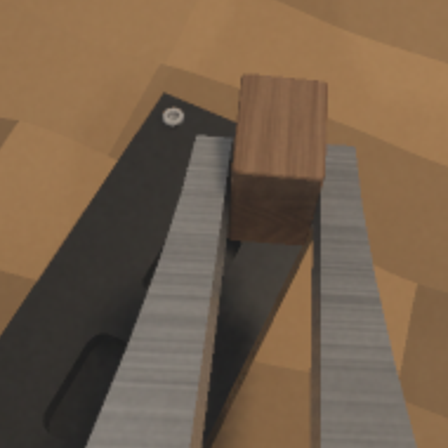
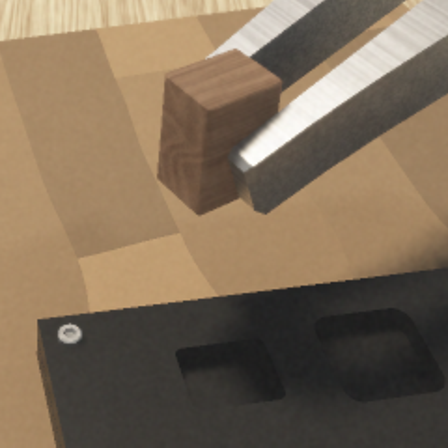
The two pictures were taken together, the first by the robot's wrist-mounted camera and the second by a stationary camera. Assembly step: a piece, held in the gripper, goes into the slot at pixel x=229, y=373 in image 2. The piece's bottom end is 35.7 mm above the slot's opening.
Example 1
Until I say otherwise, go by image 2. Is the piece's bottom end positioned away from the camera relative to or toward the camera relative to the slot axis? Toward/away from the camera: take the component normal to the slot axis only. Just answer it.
away
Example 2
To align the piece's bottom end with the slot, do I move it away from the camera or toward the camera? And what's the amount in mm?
toward, 12.5 mm
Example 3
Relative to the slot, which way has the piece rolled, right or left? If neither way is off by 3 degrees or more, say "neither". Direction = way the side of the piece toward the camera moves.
right
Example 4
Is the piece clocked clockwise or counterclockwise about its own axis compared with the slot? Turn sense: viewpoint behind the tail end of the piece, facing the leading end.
counterclockwise
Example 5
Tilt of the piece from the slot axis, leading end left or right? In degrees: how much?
right, 1 degree
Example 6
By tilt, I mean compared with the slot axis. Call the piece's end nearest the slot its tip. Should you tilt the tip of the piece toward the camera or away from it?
away
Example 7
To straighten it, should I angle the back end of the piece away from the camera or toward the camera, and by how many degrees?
Toward the camera, 3 degrees
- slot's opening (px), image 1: (192, 261)
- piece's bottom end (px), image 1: (269, 197)
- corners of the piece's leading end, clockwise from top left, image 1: (235, 150), (310, 157), (306, 246), (226, 240)
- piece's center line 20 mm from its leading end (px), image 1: (280, 136)
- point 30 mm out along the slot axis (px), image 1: (184, 191)
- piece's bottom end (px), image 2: (211, 182)
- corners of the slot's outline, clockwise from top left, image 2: (173, 349), (262, 337), (288, 398), (194, 411)
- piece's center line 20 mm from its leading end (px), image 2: (222, 92)
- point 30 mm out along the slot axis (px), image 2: (248, 262)
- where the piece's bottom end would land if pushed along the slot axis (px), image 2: (194, 314)
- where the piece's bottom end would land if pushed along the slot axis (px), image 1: (264, 280)
